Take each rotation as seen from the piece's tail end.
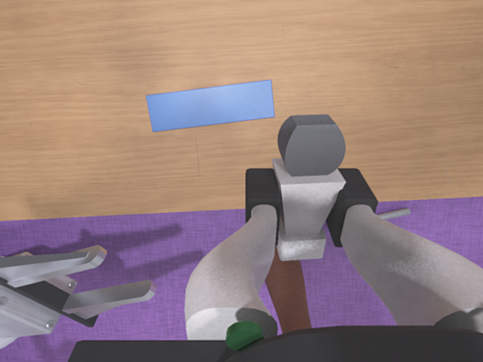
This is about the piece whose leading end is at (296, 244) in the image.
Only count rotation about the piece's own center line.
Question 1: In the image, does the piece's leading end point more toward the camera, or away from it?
Away
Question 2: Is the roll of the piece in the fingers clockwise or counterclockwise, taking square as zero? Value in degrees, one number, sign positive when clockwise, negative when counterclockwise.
-5
